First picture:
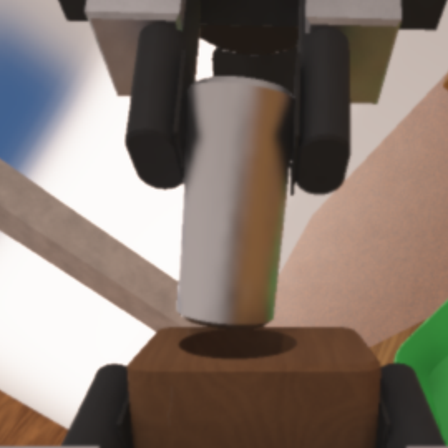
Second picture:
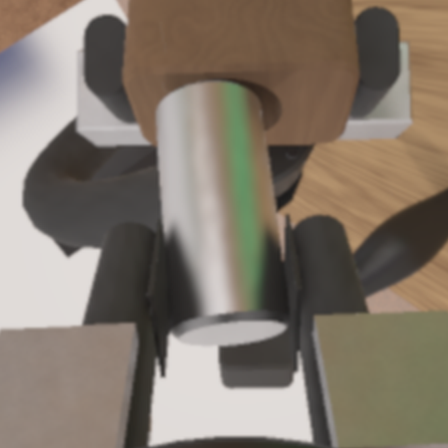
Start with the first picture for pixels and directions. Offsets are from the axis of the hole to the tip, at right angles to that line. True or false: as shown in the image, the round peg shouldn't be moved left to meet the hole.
True
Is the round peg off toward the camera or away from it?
away
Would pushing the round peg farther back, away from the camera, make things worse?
Yes
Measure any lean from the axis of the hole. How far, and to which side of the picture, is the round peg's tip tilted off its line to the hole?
6° to the left
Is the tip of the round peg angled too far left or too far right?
Too far left
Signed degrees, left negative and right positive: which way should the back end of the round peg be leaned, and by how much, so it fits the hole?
-6°
